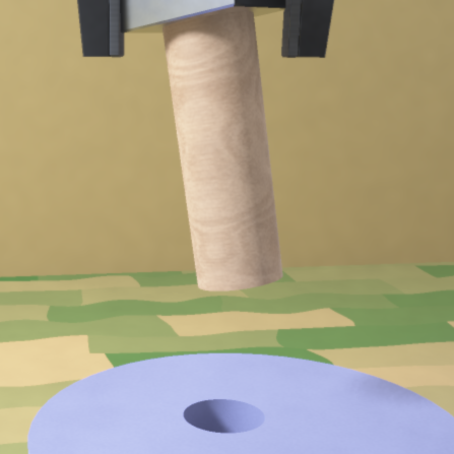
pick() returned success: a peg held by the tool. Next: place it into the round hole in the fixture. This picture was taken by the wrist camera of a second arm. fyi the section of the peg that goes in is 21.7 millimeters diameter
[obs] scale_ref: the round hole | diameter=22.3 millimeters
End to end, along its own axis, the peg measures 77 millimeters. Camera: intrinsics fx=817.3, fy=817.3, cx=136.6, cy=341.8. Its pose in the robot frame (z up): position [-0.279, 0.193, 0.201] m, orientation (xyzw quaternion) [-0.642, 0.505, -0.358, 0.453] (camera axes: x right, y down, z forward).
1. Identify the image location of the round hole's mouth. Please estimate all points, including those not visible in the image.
[223, 415]
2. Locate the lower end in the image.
[240, 280]
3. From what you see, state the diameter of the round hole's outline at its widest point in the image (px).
82 px
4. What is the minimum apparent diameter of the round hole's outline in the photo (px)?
34 px
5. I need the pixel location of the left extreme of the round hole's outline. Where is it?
[183, 413]
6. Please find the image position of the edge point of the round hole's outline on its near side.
[222, 433]
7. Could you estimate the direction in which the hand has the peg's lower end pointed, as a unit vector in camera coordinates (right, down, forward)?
[0.15, 0.95, 0.26]
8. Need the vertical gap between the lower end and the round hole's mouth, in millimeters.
38.6 mm
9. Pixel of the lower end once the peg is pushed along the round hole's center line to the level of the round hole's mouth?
[234, 417]
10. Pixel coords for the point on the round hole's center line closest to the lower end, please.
[229, 279]
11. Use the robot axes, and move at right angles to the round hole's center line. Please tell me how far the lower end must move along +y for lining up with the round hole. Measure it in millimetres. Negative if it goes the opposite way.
2.9
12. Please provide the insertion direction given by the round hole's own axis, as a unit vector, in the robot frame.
[0.00, 0.00, -1.00]
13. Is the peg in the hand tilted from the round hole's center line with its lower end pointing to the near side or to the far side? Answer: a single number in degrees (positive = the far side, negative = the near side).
-3
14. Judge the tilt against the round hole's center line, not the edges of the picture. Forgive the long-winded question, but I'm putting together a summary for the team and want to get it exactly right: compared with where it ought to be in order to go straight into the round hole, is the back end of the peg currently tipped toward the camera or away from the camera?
Away
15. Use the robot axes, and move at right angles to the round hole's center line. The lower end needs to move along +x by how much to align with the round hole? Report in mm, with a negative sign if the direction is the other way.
0.8
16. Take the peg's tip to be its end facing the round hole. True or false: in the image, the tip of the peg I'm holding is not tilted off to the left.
True
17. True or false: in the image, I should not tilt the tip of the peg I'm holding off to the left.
False
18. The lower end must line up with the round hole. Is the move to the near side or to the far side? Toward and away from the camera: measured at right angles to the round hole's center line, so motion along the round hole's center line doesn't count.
Far side
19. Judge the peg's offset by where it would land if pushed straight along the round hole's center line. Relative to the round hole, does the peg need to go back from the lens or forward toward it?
Back from the lens, 1.1 mm.
